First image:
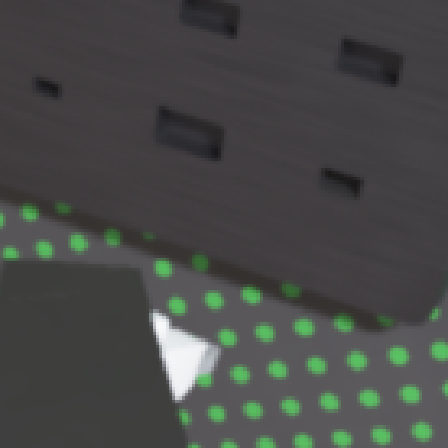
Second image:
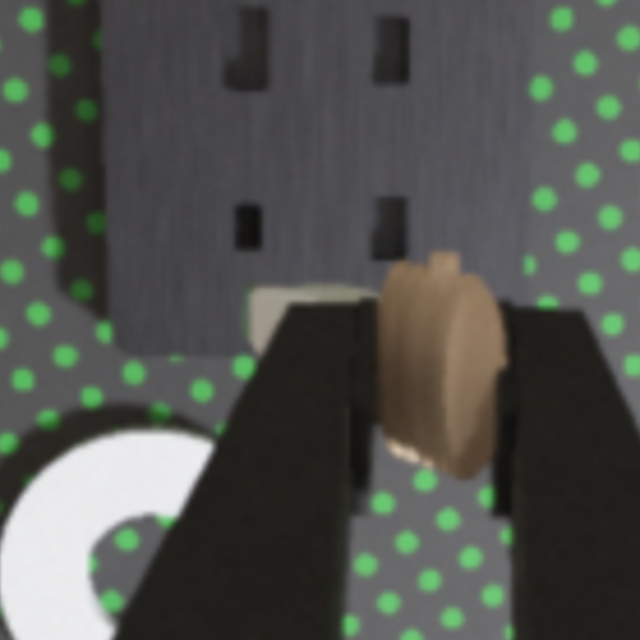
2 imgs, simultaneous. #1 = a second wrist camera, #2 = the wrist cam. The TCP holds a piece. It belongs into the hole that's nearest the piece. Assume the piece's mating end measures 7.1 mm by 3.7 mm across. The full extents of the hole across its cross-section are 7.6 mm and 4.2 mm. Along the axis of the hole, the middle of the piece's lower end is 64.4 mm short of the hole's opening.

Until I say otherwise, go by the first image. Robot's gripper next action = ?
Swing the piece's rear end 23.2° down in the image, pivoting on its tip. Move the piece 0.9 mm left and 2.8 mm down in the image. Then push it straight in.
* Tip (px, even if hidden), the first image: (196, 349)
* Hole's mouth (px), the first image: (339, 183)
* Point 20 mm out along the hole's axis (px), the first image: (299, 232)
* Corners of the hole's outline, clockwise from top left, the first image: (321, 165), (363, 179), (358, 201), (316, 187)
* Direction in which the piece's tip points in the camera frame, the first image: [0.43, -0.12, 0.89]
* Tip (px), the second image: (253, 310)
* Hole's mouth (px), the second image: (248, 227)
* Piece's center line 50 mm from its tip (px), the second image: (438, 369)
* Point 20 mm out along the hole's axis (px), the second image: (243, 247)
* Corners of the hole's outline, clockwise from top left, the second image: (234, 203), (261, 204), (261, 250), (235, 250)
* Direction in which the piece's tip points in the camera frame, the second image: [-0.46, -0.16, 0.88]
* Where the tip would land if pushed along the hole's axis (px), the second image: (266, 230)
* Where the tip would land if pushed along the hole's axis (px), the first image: (346, 169)
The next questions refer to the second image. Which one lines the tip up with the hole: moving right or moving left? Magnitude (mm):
Left, 2.9 mm
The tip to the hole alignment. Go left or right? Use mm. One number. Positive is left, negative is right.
2.9
